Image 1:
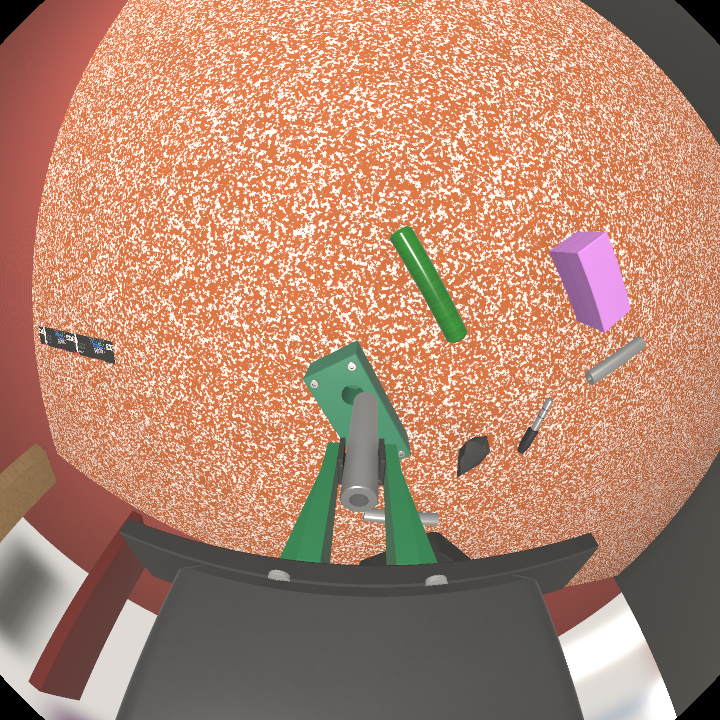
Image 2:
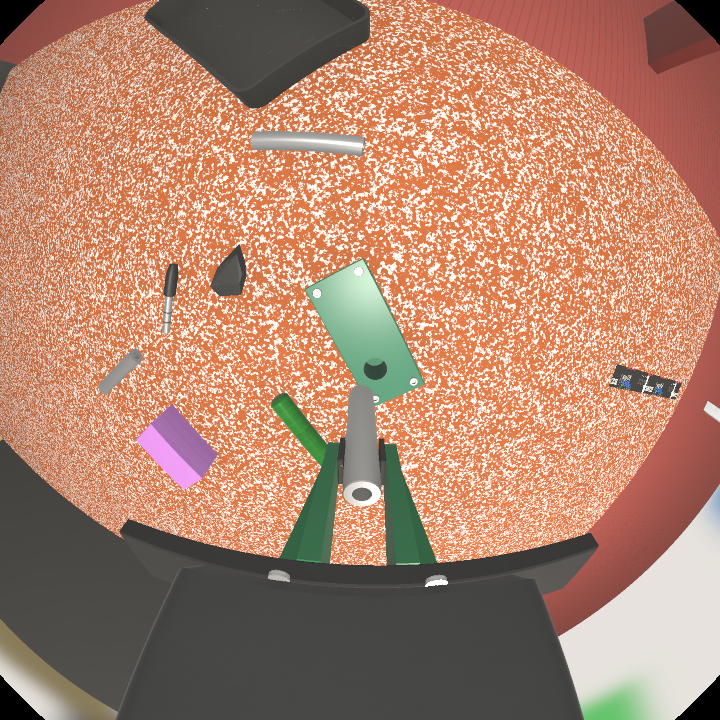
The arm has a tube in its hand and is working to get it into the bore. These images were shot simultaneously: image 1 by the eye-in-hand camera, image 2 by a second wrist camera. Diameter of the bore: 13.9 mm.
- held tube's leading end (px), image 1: (365, 402)
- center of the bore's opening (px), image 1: (352, 395)
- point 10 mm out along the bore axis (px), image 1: (352, 402)
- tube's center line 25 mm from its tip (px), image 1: (364, 428)
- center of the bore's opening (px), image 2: (375, 369)
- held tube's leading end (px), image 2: (361, 396)
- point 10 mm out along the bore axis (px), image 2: (375, 375)
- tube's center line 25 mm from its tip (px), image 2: (361, 421)
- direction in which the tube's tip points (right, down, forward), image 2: [0.00, -0.35, 0.94]
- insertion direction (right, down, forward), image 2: [0.02, -0.35, 0.94]
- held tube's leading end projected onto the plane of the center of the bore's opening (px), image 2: (361, 379)
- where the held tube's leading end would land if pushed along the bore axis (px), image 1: (365, 385)
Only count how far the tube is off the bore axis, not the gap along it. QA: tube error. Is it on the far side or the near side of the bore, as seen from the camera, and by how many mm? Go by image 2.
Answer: Far side, 6 mm
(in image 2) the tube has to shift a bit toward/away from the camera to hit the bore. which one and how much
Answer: toward, 6 mm
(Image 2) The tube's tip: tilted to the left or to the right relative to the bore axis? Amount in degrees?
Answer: left, 1.4 deg
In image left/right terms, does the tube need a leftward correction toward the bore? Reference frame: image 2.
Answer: No
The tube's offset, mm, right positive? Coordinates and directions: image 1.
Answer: 8 mm
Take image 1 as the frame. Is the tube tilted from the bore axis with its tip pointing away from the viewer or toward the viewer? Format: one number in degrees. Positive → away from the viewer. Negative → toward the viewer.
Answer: 0.3
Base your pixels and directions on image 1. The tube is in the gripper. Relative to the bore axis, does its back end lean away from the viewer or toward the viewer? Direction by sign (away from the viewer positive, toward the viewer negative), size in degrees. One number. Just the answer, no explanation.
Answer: -0.3
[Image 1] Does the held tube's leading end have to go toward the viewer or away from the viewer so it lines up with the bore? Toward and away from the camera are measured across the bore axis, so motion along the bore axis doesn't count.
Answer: away
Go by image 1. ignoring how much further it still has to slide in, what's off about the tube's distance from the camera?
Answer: it's too close
